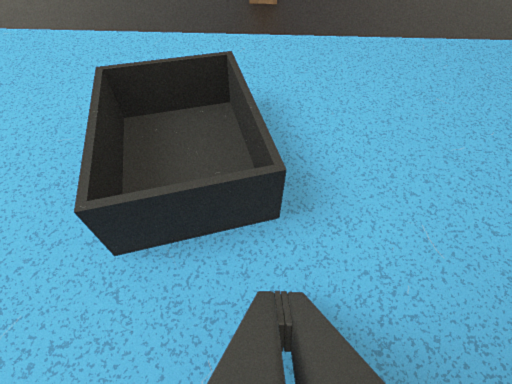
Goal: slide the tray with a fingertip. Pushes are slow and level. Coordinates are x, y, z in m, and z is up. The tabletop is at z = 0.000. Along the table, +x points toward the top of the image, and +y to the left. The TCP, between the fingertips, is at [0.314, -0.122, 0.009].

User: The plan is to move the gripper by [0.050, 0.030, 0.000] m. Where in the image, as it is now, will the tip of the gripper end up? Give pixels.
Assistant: [215, 199]

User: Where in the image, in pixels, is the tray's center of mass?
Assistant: [183, 144]

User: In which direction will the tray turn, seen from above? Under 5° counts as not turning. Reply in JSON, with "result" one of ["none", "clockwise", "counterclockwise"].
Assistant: {"result": "none"}

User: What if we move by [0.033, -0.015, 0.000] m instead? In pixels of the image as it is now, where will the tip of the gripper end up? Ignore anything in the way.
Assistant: [307, 228]

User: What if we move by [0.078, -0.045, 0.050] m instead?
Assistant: [384, 76]

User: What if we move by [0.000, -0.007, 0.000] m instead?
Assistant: [298, 302]

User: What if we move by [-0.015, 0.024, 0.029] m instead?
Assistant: [202, 326]
